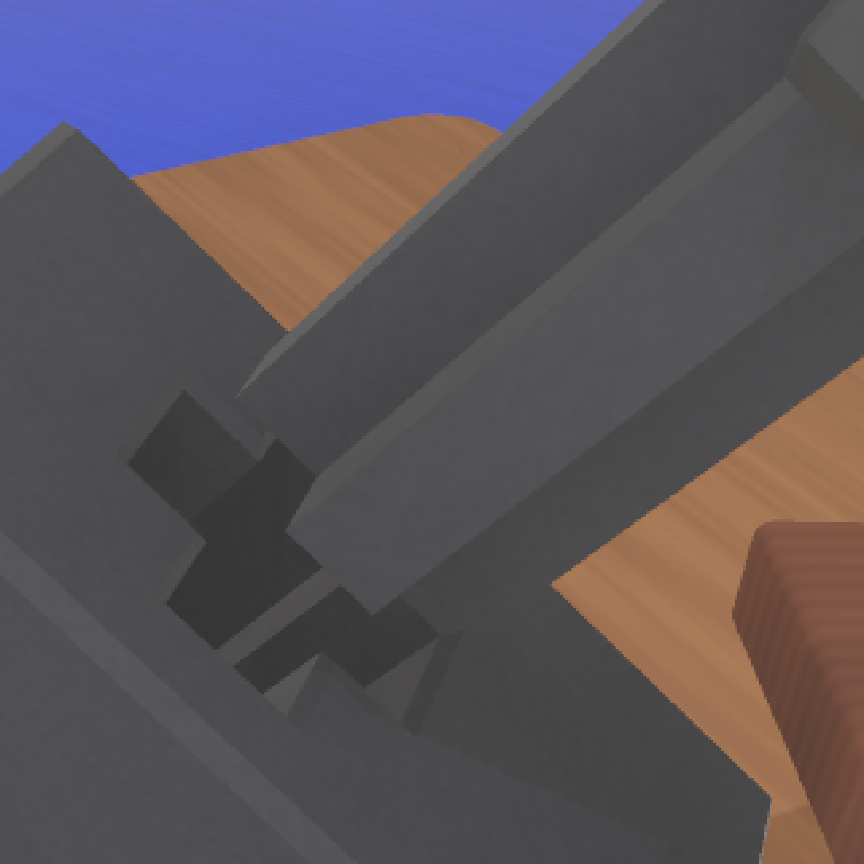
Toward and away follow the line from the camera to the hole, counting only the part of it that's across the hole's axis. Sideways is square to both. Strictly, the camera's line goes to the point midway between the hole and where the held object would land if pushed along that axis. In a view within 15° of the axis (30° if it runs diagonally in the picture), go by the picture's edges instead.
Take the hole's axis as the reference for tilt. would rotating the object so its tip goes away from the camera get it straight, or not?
yes
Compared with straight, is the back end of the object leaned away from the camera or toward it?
Away from the camera
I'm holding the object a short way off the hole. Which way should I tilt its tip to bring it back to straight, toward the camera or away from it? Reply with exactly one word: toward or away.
away
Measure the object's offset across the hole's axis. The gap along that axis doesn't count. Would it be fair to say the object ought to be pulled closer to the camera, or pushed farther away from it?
pulled
